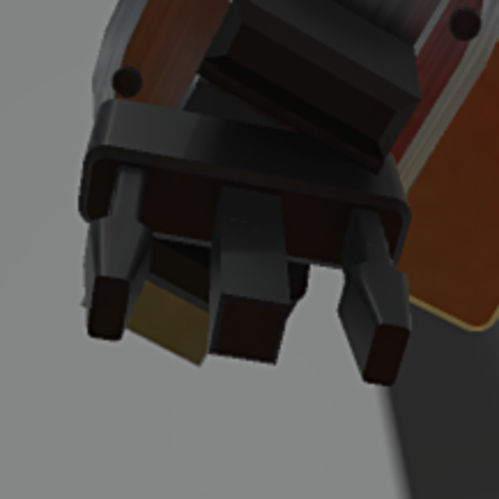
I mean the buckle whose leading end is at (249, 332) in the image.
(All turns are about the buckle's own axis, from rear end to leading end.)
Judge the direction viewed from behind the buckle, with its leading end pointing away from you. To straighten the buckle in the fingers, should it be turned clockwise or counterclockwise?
Counterclockwise
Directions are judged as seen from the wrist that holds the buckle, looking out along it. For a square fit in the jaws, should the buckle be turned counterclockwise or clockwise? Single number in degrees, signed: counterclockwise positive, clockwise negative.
17
